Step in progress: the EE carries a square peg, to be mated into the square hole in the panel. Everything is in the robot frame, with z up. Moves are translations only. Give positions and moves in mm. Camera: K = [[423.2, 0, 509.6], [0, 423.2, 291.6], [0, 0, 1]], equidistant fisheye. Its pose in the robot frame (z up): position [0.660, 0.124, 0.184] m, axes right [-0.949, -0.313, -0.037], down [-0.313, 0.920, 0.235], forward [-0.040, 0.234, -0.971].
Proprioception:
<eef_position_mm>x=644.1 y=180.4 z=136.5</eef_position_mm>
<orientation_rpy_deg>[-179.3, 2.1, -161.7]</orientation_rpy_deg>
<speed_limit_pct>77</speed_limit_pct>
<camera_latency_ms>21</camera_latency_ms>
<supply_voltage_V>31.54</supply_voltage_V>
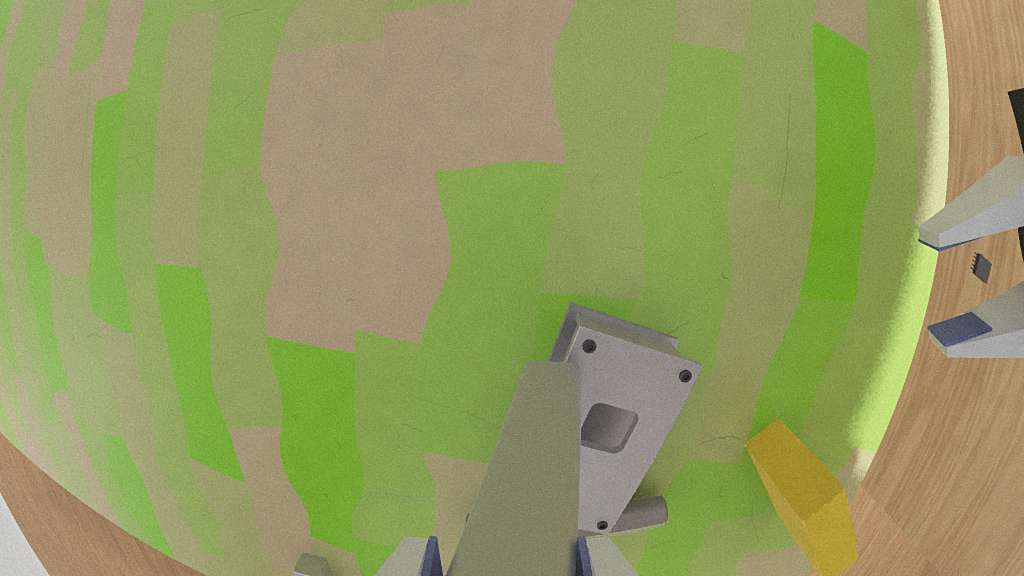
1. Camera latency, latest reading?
21 ms

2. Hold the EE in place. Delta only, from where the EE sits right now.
x=0.0 y=0.0 z=0.0
